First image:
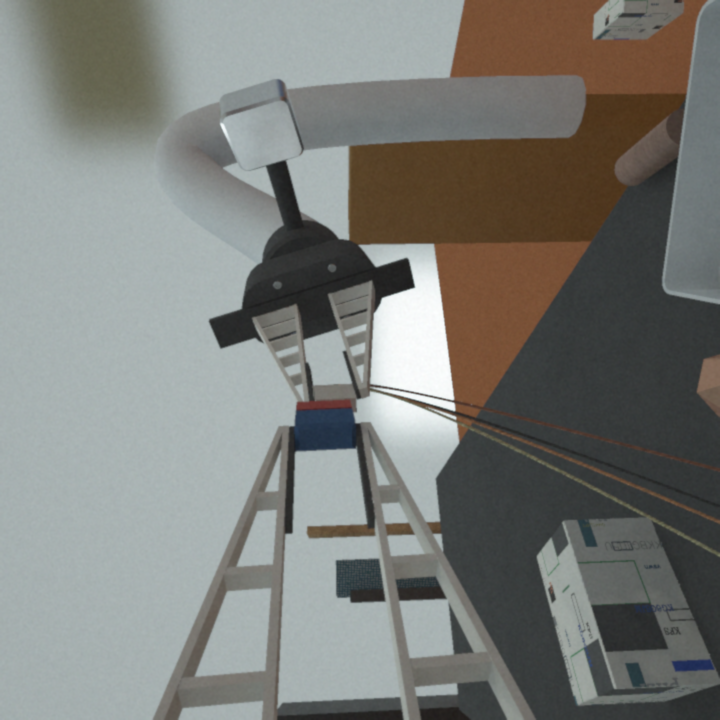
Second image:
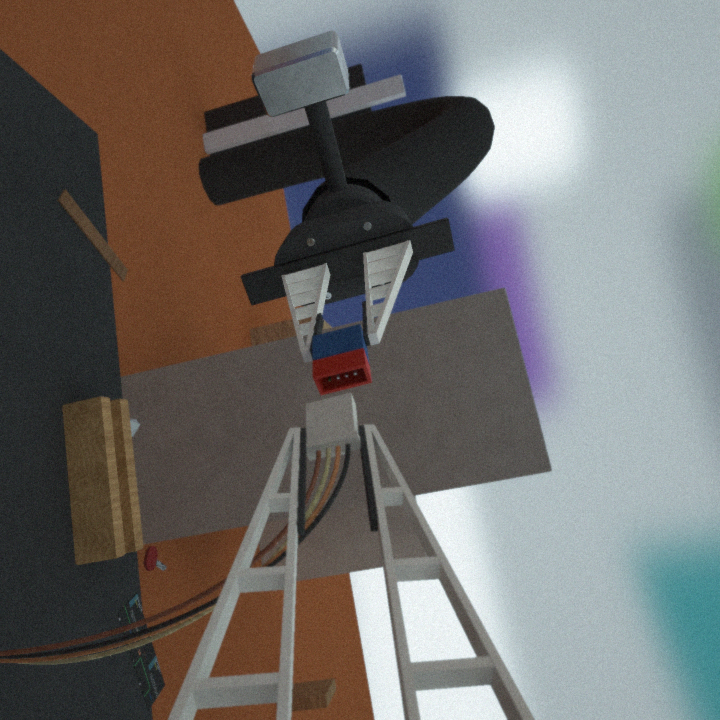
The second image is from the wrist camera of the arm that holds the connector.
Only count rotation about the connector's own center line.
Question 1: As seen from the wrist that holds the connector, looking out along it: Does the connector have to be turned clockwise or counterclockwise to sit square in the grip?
clockwise
